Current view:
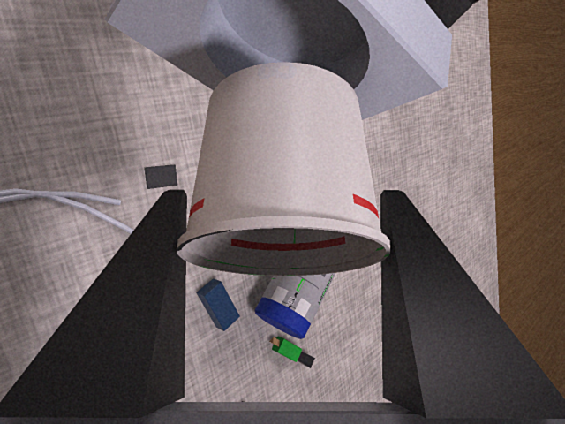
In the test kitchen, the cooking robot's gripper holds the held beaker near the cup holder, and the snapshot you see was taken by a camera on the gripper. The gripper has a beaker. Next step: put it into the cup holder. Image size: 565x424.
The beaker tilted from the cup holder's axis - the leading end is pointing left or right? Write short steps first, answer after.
Leading end at [283, 113]
30 mm back along its center line: [283, 214]
If it were straight, that would be at [259, 211]
The difference has a component of 24.0 px right
At about 3.9 px/mm, that's 24.0 / 3.9 = 6.2 mm
Its back end leans asin(6.2 / 30) = 12° that way, so its leading end points left
Answer: Left
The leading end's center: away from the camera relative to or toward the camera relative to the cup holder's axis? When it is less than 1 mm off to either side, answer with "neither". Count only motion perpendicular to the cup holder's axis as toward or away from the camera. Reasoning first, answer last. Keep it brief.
Leading end at [283, 113], cup holder at [283, 53]
Gap along the axis ≈ 13.0 mm
Pushed straight in, it lands at [292, 75]
Its miss has a component of 18.8 px away from the camera
Scale that way ≈ 2.4 px/mm
Offset = 18.8 / 2.4 = 7.8 mm
Answer: Away
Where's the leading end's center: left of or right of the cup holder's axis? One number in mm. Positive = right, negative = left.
4.1
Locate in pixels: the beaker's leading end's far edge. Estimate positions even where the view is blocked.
[273, 148]
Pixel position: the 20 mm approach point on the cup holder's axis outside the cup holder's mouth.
[267, 115]
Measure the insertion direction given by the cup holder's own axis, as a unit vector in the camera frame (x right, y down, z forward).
[0.21, -0.92, 0.32]
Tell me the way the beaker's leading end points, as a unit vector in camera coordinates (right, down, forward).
[0.00, -0.95, 0.32]
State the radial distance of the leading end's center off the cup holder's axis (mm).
8.8 mm
